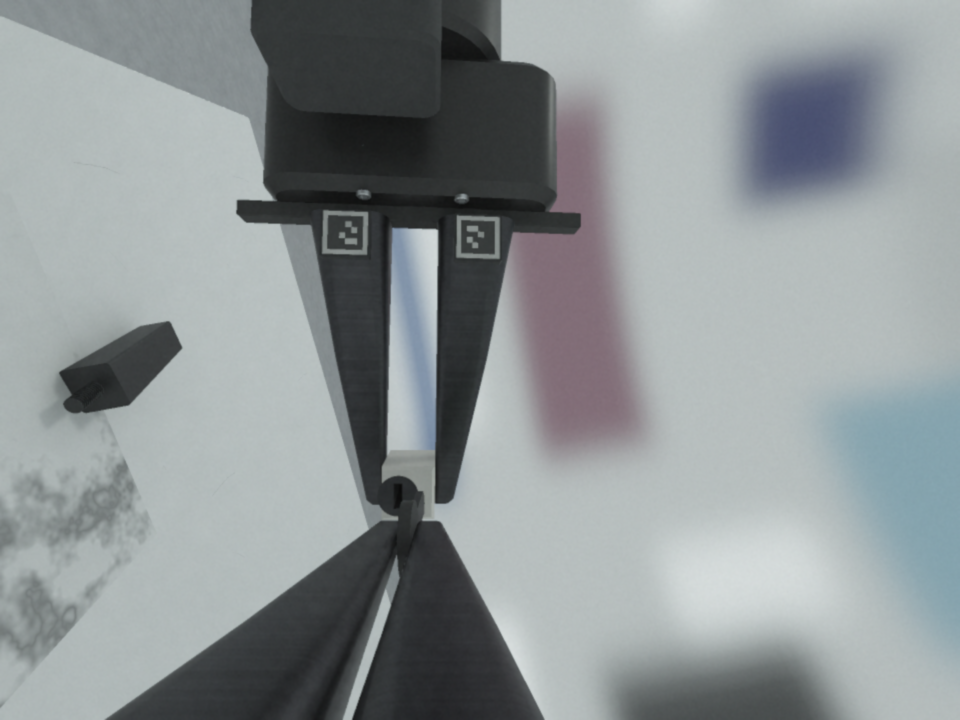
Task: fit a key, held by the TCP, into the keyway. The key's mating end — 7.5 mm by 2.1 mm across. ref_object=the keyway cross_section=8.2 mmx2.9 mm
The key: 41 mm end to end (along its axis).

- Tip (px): [421, 499]
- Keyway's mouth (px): [397, 496]
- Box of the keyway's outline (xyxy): [393, 483, 402, 508]
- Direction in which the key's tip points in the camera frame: [-0.02, -0.02, 1.00]
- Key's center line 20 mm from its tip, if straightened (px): [419, 521]
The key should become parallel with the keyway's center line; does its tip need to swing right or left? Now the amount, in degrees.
Left, 4 degrees
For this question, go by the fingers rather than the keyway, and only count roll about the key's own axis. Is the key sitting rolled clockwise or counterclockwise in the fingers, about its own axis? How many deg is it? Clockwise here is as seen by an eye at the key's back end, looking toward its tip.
Counterclockwise, 3 degrees
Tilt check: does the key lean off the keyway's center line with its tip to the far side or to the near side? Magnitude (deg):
Near side, 2 degrees
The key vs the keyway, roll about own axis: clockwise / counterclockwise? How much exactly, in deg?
Counterclockwise, 3 degrees
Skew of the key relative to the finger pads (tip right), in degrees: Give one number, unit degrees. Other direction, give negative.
0
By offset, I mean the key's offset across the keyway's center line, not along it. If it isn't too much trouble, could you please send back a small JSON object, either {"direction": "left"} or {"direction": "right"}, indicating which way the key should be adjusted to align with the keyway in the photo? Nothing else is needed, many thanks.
{"direction": "left"}
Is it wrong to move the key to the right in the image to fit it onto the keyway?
Yes
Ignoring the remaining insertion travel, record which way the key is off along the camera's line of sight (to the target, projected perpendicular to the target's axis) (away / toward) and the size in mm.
Toward, 2 mm
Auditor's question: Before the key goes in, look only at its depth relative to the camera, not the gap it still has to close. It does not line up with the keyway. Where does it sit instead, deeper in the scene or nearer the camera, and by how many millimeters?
Nearer the camera, 2 mm
